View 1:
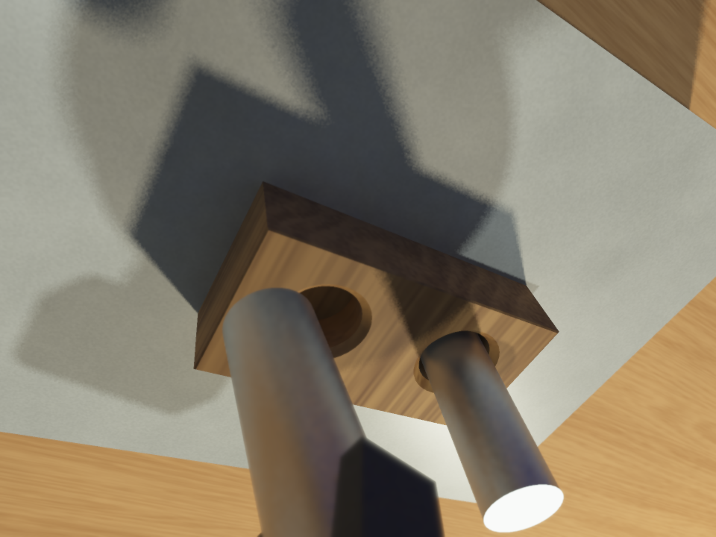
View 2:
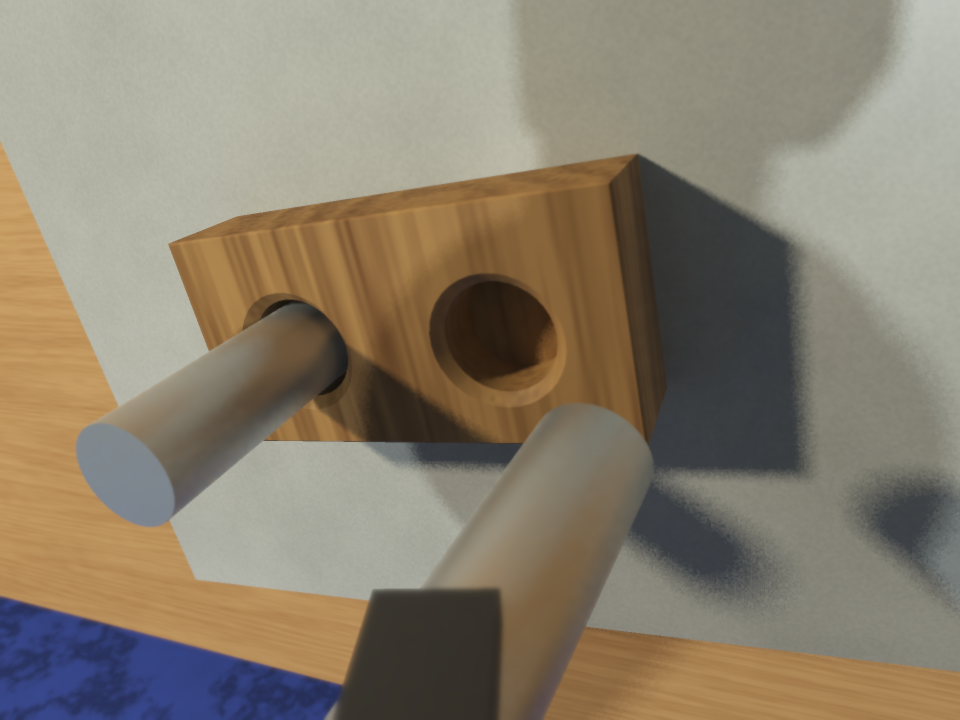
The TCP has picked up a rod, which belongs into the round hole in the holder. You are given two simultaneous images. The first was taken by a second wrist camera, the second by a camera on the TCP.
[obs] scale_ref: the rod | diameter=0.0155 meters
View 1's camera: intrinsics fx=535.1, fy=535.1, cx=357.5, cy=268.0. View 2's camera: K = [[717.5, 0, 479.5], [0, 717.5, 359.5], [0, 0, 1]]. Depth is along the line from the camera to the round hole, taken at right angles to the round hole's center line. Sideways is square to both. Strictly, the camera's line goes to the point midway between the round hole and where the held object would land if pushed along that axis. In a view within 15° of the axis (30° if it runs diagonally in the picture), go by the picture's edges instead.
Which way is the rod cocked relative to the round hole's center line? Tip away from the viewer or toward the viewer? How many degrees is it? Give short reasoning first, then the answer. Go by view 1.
If it were straight, the rod would be seen about 42° from end-on
It's seen about 42° from end-on
Its rear end leans 42 - 42 = 0°
Final answer: 0 deg
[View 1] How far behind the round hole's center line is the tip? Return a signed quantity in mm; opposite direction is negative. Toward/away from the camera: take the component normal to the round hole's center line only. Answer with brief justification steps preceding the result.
View 1: tip at (269, 324), round hole at (322, 324)
View 2: tip at (592, 456), round hole at (495, 342)
Let g be the gap along the axis, d the offset away from view 1's camera, and s the offset to the right in view 1
s ≈ -9.7 mm
In view 1 it looks -1.8 mm out along the axis: 0.68 g + 0.73 d + 0.05 s = -1.8
In view 2 it looks 18.3 mm across the axis (right is positive): -0.99 d - 0.17 s = 18.3
Solving: g = 16.1 mm, d = -16.8 mm
Final answer: -16.8
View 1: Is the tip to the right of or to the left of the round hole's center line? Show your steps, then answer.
Tip at (269, 324), round hole at (322, 324)
Gap along the axis ≈ 16.3 mm
Pushed straight in, it lands at (264, 268)
Its miss has a component of 48.5 px to the left
Scale that way ≈ 4.97 px/mm
Offset = 48.5 / 4.97 = 9.8 mm
Final answer: Left
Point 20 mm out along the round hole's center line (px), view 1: (336, 397)
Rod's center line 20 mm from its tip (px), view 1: (297, 417)
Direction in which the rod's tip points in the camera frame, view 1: [-0.32, -0.57, 0.76]
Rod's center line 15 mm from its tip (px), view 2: (545, 536)
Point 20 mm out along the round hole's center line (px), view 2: (440, 407)
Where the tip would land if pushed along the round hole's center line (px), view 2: (618, 395)
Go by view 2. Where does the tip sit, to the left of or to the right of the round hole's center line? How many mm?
19.2 mm right
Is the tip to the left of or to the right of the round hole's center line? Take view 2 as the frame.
Right
